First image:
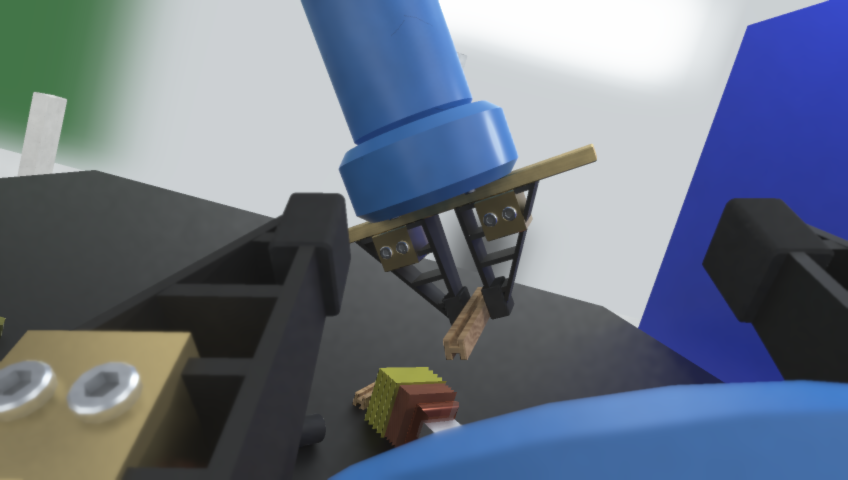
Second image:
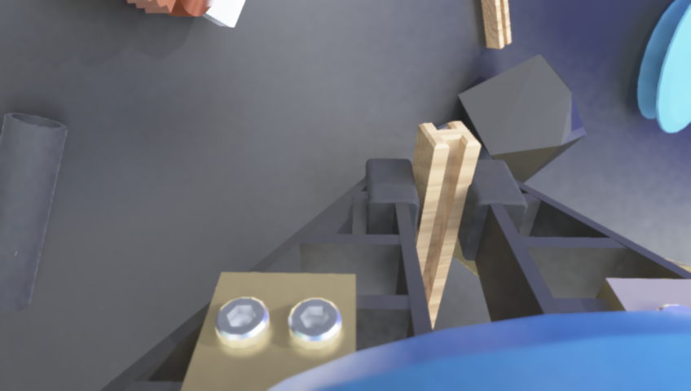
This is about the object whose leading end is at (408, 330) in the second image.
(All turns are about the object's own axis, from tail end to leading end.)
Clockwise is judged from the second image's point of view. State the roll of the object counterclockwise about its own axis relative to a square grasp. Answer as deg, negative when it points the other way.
+12
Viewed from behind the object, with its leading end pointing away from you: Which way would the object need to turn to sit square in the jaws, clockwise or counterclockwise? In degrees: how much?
Clockwise, 12°
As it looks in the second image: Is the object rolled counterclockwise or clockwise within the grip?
Counterclockwise
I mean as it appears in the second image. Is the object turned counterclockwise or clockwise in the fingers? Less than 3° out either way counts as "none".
Counterclockwise
